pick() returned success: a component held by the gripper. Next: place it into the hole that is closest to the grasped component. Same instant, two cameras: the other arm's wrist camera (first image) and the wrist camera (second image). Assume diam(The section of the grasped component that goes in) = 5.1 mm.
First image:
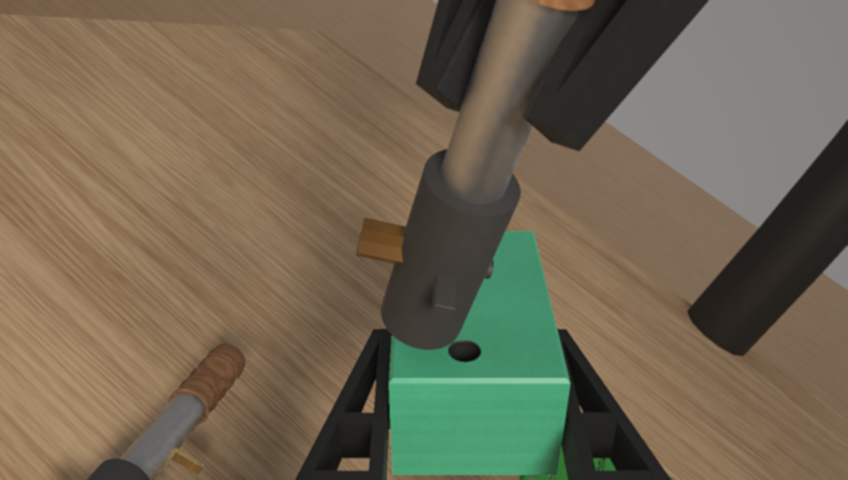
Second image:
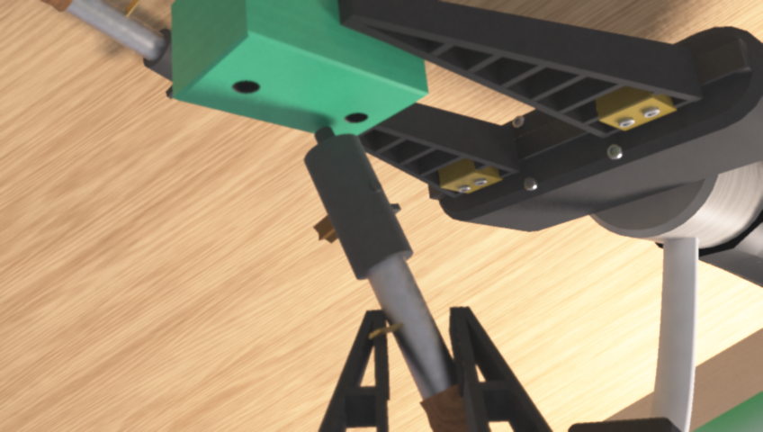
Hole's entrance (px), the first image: (464, 350)
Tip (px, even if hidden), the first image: (414, 334)
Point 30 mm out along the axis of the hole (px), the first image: (470, 211)
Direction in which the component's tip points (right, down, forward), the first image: [-0.23, 0.69, 0.69]
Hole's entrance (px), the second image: (356, 118)
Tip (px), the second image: (322, 131)
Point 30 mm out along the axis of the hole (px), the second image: (368, 231)
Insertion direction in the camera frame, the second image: [-0.11, -0.95, 0.28]
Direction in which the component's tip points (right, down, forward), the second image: [-0.41, -0.86, 0.29]
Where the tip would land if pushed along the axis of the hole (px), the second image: (322, 128)
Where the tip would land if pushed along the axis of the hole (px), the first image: (414, 338)
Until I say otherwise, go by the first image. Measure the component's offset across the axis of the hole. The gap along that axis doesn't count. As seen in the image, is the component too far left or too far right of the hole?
Too far left
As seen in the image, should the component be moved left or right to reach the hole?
Right
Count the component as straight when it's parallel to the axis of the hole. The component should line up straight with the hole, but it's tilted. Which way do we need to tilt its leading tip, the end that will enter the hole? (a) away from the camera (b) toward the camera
b
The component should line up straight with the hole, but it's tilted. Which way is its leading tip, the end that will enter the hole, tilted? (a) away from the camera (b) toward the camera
a
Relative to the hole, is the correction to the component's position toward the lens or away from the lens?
Toward the lens
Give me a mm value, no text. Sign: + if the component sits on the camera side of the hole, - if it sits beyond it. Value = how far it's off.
-3.4
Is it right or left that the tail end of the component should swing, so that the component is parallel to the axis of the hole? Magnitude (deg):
14° left
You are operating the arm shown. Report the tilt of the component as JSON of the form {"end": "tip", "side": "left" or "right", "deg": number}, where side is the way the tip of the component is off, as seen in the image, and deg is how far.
{"end": "tip", "side": "left", "deg": 14}
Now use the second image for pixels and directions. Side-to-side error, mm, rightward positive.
-8.8 mm
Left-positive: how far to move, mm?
-8.8 mm
